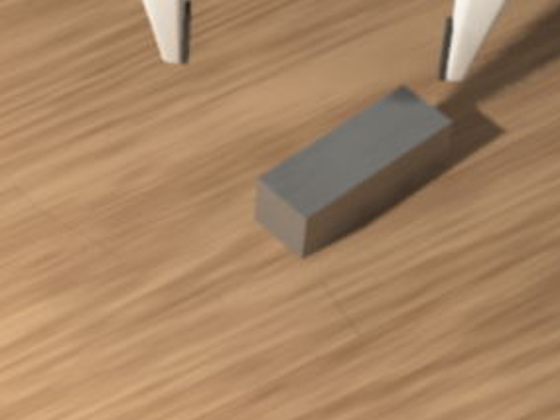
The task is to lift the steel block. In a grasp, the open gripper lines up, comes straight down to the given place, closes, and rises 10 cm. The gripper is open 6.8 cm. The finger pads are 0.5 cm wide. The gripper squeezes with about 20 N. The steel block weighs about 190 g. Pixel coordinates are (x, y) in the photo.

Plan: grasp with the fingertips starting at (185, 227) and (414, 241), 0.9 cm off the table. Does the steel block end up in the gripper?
No
